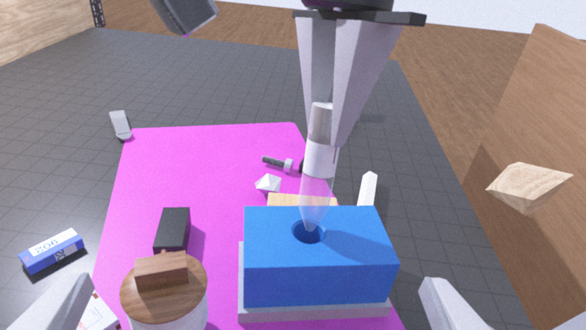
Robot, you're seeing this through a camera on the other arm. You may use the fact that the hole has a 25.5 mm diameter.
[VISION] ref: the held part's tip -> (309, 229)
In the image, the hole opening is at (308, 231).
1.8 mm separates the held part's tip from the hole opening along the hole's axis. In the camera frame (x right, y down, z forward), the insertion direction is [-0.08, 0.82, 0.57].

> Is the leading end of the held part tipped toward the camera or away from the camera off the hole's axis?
Toward
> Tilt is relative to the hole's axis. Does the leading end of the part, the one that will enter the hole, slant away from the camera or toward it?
toward
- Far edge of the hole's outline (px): (310, 220)
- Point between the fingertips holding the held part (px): (324, 139)
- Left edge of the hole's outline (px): (293, 228)
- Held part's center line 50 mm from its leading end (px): (318, 173)
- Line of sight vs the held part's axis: 59.7 degrees
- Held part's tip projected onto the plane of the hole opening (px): (309, 231)
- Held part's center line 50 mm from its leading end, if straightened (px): (317, 181)
